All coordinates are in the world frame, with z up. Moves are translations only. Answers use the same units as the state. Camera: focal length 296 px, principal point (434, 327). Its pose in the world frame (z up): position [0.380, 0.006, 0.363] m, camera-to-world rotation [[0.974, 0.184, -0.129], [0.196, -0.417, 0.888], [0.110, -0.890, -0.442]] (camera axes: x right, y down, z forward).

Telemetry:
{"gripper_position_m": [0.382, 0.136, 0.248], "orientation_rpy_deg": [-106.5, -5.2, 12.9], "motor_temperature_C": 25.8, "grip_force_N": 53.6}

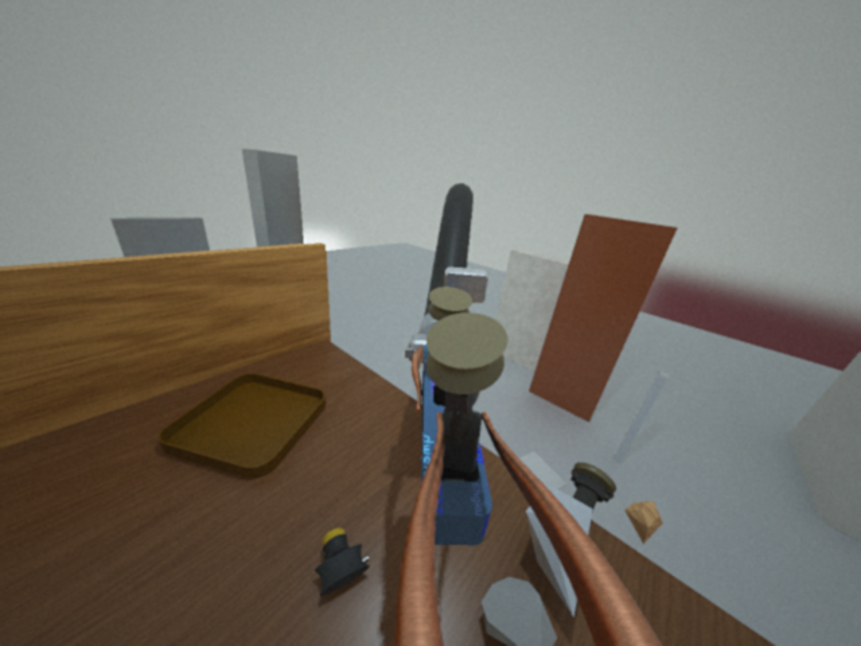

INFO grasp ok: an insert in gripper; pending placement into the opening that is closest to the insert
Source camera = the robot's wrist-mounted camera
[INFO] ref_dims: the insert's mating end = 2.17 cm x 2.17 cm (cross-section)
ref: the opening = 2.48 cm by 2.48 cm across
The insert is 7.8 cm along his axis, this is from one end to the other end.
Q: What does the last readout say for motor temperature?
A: 25.8 C
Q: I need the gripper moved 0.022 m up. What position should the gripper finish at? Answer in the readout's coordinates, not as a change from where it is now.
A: [0.382, 0.136, 0.270]
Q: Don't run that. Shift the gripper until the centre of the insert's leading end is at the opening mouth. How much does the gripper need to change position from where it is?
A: [0.000, -0.002, -0.004]
